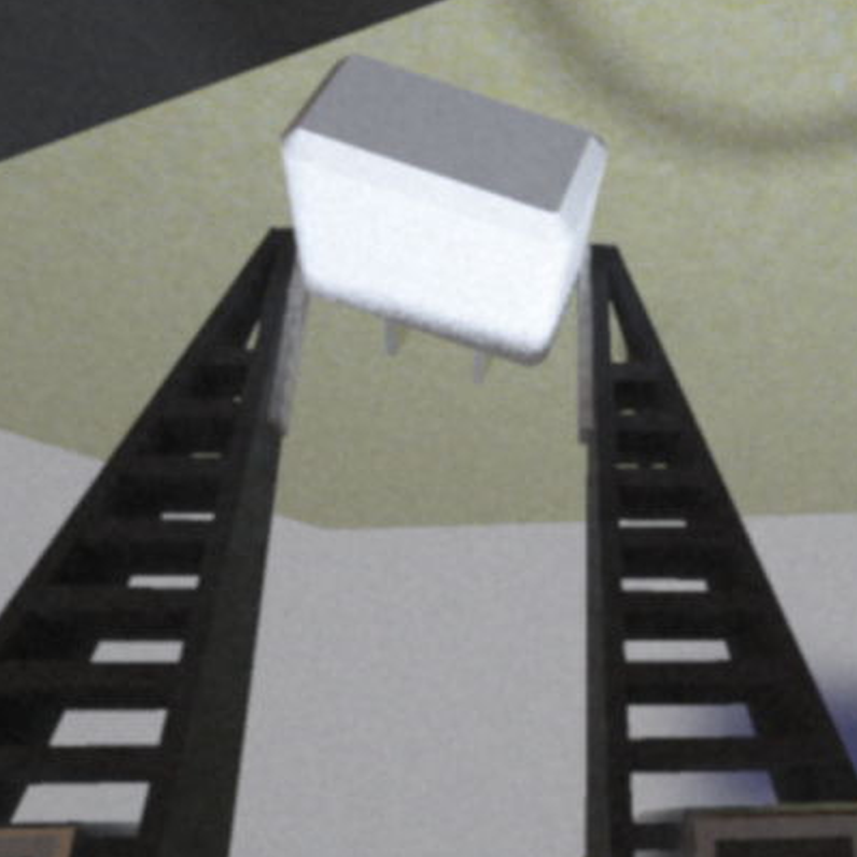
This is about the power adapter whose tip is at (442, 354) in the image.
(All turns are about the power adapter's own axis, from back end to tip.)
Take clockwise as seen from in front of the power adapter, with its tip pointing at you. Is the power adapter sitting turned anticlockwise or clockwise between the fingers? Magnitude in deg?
anticlockwise, 17.4°

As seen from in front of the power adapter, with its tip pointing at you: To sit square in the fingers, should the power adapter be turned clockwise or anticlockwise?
clockwise
